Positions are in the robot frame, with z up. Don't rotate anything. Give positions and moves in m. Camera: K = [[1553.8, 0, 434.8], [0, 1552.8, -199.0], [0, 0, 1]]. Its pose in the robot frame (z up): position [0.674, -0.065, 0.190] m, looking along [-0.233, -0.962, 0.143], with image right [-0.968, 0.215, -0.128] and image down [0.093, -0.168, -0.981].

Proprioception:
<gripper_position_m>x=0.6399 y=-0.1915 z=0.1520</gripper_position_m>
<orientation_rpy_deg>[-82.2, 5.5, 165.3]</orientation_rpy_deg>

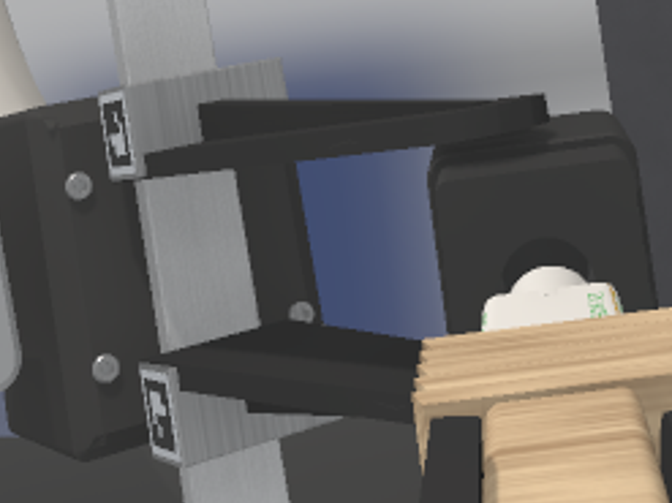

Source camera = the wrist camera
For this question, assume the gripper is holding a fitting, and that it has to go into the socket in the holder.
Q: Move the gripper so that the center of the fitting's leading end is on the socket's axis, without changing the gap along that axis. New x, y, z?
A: x=0.6400 y=-0.1915 z=0.1522
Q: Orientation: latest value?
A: [-82.2, 5.5, 165.3]
